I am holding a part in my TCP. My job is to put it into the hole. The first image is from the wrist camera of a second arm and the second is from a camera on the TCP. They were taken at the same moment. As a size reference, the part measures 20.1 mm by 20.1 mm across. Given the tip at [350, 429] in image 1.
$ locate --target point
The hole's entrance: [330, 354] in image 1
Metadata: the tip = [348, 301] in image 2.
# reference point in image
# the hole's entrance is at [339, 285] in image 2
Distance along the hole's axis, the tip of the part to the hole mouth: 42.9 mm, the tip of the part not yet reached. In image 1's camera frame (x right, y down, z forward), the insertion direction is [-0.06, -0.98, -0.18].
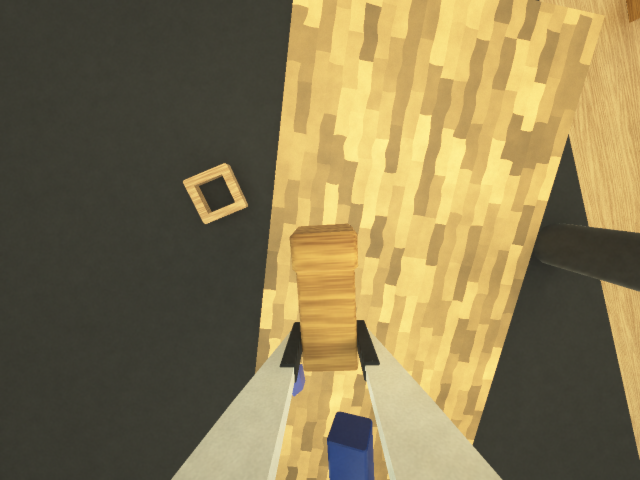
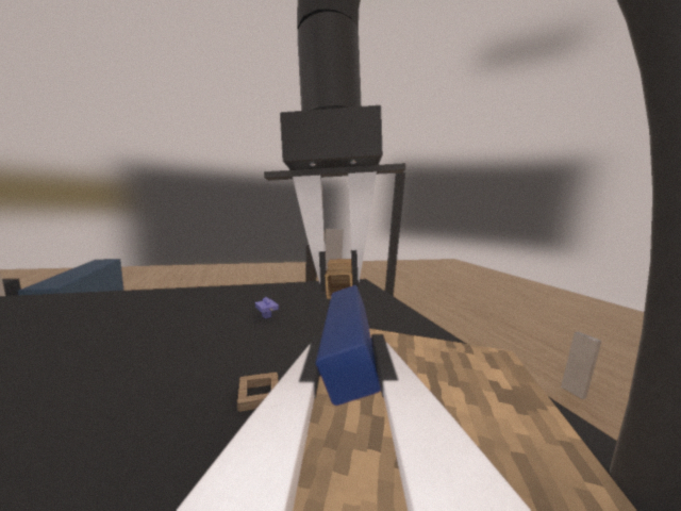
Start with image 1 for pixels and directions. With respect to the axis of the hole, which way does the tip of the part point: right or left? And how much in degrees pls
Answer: 0 degrees
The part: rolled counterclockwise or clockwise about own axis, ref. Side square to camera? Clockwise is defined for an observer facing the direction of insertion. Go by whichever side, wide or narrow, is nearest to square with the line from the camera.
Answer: Counterclockwise
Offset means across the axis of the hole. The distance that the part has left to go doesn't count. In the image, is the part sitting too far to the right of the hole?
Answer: Yes
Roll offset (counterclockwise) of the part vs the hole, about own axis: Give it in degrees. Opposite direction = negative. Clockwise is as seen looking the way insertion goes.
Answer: +18
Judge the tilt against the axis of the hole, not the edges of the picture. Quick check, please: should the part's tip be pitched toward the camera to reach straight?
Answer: Yes
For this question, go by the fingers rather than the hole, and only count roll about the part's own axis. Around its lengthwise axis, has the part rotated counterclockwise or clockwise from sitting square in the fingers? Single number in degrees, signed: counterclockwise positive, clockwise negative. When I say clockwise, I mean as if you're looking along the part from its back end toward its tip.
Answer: +18
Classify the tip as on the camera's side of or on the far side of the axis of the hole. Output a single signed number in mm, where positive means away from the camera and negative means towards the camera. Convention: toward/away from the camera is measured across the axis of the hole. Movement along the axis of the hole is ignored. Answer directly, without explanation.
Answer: -0.3
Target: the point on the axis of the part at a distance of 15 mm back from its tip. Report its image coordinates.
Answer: [351, 455]
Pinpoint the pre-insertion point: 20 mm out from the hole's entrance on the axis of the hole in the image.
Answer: [332, 390]
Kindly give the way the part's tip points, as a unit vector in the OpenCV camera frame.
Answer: [-0.06, -0.99, -0.12]
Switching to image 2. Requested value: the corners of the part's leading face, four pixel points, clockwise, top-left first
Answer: [331, 293], [355, 285], [364, 308], [340, 317]
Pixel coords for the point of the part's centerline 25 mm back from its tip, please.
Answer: [348, 312]
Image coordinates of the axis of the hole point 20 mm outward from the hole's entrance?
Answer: [338, 292]
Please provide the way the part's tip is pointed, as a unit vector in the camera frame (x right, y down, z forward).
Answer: [0.05, -0.11, 0.99]
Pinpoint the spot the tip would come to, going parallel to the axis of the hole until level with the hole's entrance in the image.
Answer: [348, 285]
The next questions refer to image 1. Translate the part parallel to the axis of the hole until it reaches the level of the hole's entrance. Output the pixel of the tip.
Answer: [347, 354]
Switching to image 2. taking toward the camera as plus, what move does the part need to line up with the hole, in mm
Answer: -1.2 mm
